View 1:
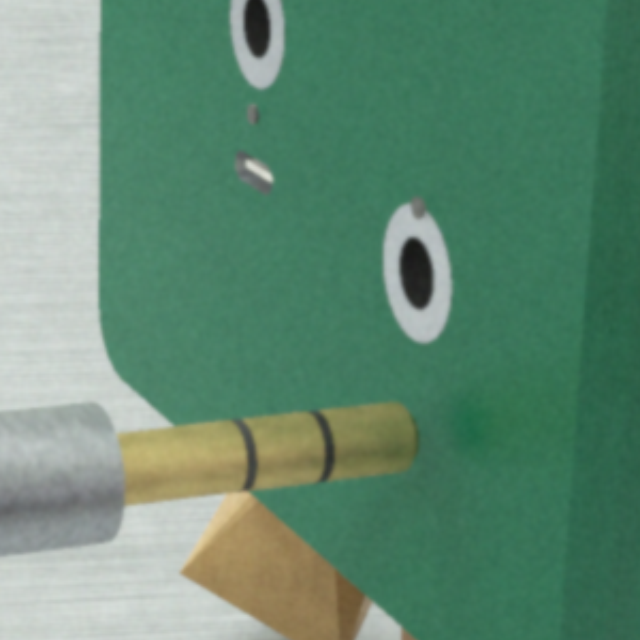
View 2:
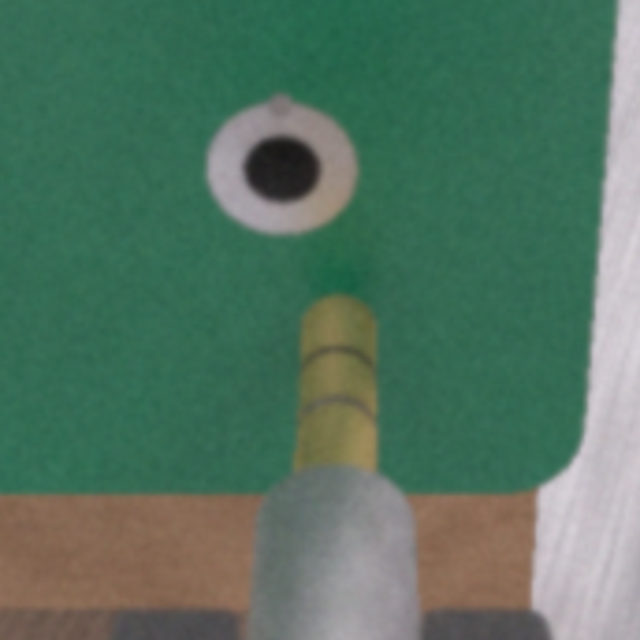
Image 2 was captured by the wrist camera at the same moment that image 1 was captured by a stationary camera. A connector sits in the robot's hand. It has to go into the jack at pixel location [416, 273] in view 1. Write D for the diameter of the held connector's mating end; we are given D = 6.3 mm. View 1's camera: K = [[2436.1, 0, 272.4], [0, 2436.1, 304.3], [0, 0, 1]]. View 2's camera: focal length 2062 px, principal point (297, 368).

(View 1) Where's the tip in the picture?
(407, 435)
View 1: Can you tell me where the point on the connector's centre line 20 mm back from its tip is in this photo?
(205, 459)
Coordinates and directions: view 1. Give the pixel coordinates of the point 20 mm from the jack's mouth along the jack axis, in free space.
(215, 298)
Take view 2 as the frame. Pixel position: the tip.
(339, 321)
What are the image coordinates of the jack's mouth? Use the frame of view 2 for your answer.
(282, 169)
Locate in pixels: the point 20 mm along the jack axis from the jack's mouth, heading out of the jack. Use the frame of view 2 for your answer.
(274, 297)
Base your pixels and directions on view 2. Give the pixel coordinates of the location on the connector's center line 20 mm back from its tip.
(336, 452)
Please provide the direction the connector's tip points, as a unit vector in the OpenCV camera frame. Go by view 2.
[0.03, -0.54, 0.84]
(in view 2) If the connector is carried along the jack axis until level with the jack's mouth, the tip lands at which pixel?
(339, 303)
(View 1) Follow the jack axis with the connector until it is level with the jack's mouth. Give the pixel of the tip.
(435, 431)
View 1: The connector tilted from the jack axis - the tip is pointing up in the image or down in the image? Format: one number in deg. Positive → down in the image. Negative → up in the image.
+1.9
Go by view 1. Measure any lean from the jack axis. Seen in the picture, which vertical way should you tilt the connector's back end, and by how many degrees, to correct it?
Down, 1.9°
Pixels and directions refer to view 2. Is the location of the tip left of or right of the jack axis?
right
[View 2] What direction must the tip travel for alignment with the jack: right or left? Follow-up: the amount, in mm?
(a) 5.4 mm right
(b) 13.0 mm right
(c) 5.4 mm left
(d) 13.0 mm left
c
